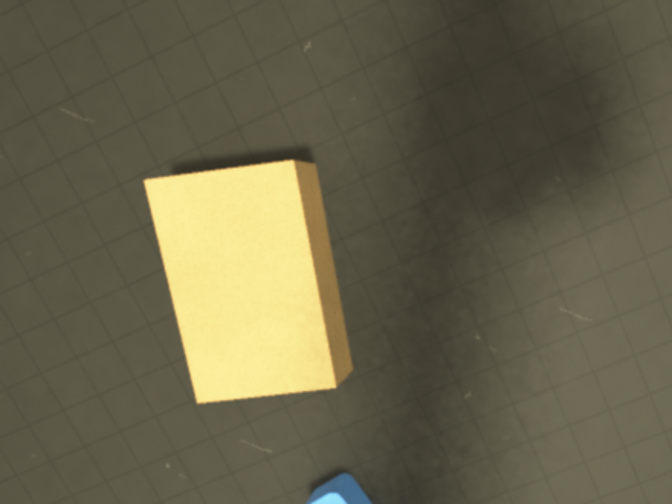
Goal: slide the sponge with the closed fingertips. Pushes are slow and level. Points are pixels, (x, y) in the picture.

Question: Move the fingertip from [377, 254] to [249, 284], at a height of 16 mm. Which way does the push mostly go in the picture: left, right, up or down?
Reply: left

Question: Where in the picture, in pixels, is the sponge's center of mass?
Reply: [257, 282]

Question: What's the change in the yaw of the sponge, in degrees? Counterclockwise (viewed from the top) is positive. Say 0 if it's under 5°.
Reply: 0
